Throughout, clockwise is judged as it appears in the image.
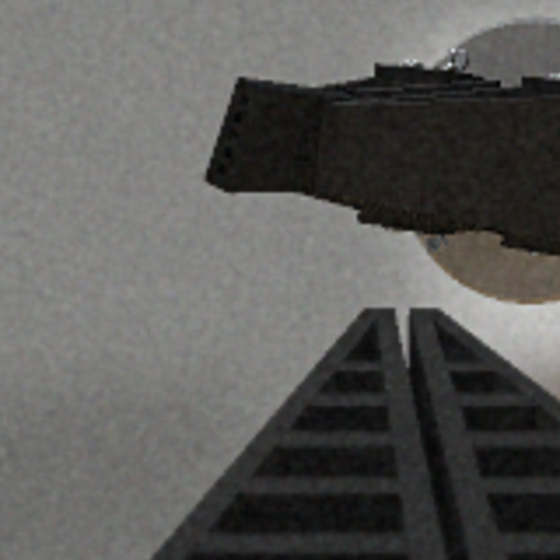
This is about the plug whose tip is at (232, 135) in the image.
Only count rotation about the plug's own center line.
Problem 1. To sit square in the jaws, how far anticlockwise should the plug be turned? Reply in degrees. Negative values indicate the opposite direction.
15
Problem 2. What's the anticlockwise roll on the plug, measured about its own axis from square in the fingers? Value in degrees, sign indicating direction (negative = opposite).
-15
